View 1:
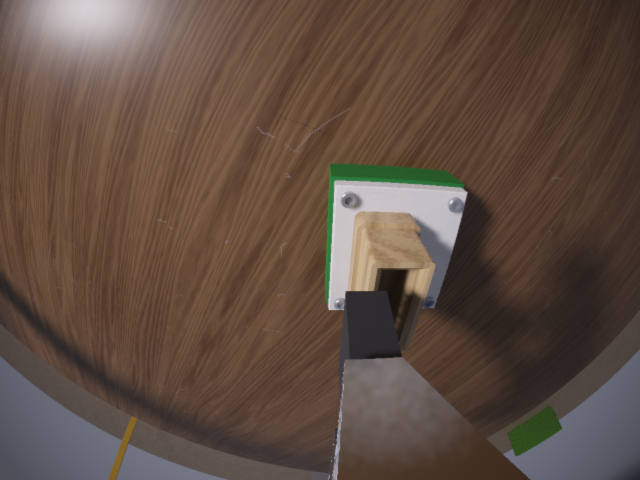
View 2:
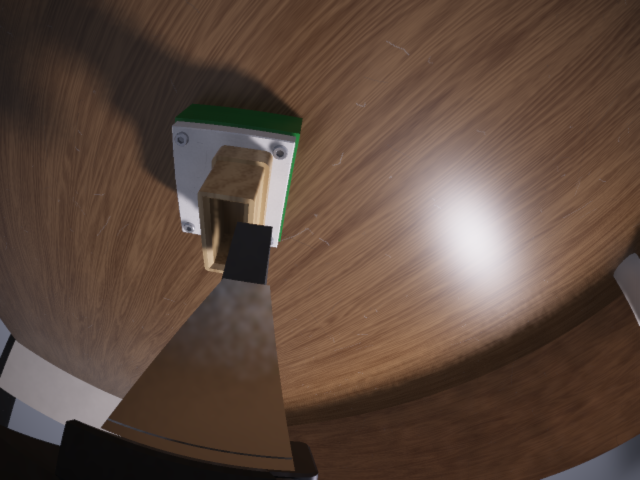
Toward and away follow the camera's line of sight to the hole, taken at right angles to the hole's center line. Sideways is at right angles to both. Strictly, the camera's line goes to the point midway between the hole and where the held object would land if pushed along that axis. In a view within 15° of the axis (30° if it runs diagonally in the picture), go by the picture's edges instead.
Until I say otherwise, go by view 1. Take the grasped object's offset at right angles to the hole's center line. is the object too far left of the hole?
yes
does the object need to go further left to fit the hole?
no
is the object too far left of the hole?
yes
